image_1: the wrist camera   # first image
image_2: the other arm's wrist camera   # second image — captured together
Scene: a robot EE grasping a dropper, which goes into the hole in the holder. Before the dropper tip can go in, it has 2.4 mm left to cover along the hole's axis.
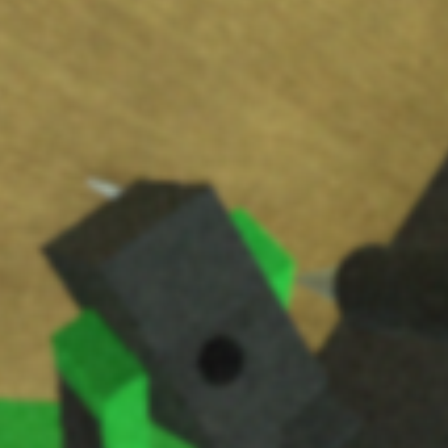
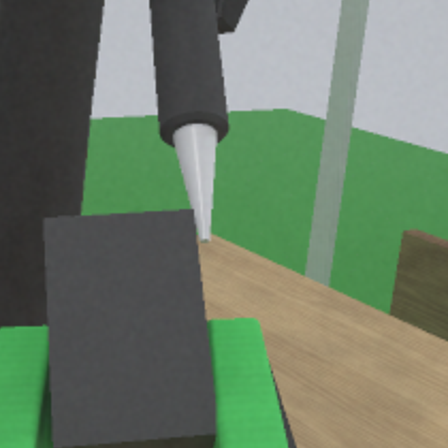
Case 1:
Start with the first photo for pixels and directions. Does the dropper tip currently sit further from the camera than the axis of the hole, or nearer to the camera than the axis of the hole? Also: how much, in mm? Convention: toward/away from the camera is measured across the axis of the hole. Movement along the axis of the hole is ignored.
further, 7.6 mm
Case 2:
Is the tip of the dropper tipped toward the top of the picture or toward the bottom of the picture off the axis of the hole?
down
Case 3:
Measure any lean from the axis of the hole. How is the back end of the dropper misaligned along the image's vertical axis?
Tilted up
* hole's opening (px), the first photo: [221, 360]
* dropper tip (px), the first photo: [299, 278]
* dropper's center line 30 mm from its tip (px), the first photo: [405, 290]
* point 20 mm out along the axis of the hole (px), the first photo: [281, 384]
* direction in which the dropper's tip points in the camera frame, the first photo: [-0.46, 0.05, 0.89]
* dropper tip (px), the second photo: [204, 241]
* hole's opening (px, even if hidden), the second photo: [102, 253]
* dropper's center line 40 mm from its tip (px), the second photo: [185, 40]
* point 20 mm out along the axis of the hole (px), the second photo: [94, 139]
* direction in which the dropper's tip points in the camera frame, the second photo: [0.08, 0.89, -0.44]
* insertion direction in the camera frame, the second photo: [0.11, 0.91, -0.40]
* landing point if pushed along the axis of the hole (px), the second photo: [206, 255]
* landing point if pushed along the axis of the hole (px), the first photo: [292, 277]
